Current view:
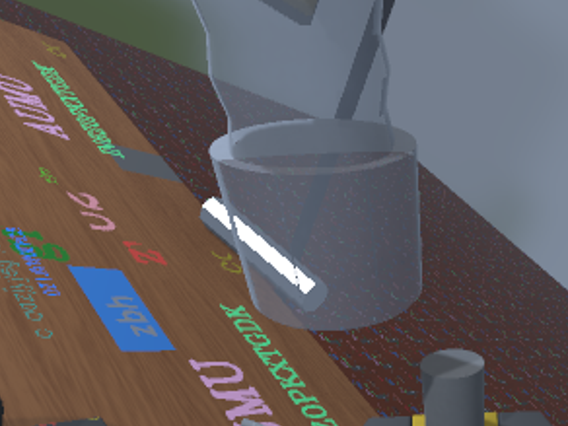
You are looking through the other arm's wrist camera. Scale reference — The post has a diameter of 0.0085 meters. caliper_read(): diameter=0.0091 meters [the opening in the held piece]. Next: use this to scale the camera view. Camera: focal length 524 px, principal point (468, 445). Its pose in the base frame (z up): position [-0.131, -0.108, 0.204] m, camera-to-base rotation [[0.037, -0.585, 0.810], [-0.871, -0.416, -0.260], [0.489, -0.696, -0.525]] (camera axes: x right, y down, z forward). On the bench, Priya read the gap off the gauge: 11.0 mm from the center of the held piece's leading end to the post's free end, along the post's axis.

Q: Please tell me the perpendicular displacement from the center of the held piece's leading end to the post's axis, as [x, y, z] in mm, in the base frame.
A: [2.4, -10.8, 6.4]
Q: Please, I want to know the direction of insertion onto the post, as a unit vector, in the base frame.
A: [0.00, -0.51, -0.86]
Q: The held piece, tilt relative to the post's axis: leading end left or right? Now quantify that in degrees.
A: Left, 1°
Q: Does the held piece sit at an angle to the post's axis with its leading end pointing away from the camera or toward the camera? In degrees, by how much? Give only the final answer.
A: Away, 8°
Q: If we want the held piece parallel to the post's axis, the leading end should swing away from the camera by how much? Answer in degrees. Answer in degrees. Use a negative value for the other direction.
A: -8
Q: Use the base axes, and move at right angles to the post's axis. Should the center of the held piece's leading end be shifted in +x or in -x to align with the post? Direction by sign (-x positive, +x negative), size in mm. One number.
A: -2.4
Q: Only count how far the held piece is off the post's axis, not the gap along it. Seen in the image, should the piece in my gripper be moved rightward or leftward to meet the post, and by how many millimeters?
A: Rightward, 12.8 mm
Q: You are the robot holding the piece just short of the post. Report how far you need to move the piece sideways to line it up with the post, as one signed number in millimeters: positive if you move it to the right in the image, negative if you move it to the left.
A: +12.8 mm
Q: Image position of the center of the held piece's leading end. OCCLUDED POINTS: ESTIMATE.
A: (339, 288)
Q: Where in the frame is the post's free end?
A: (452, 363)
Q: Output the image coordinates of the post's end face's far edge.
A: (448, 349)
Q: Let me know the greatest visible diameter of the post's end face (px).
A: 64 px
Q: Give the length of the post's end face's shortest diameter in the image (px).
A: 29 px
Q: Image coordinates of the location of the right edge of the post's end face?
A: (483, 360)
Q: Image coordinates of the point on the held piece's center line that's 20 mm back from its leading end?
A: (306, 82)
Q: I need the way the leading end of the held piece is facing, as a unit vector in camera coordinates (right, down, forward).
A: [-0.02, 0.72, 0.69]
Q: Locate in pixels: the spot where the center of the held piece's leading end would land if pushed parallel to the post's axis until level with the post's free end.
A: (353, 372)
